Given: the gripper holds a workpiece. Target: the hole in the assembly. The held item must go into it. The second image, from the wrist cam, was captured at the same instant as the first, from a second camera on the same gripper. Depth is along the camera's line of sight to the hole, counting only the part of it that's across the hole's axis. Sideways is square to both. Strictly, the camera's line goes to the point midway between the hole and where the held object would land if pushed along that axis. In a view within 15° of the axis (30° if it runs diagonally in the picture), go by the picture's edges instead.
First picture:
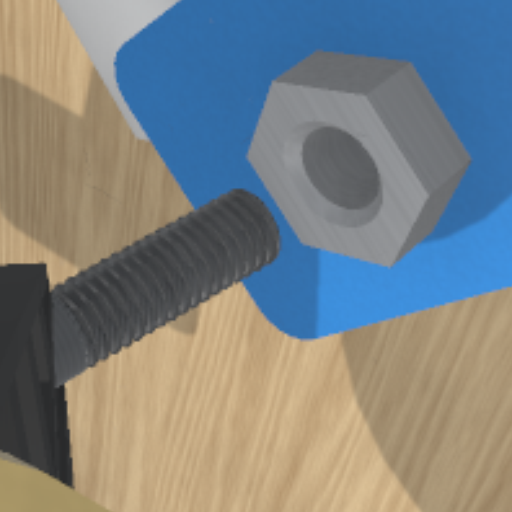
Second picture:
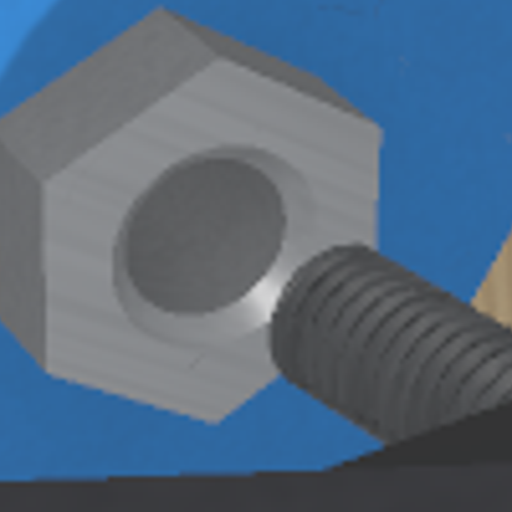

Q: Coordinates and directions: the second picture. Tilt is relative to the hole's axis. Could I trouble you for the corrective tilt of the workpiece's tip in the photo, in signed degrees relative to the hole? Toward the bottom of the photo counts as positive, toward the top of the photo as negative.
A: -7.9°
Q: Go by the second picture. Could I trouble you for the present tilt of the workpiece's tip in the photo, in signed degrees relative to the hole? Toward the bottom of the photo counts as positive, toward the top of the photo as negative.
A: +7.9°
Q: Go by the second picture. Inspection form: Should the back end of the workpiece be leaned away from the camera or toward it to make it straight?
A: The back end should be leaned 3.8° toward the camera.
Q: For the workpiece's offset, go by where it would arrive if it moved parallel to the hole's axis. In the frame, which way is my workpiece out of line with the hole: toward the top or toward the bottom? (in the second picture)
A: top
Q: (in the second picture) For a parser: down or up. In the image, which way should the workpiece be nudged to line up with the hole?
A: down
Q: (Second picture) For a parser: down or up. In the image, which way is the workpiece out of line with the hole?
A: up
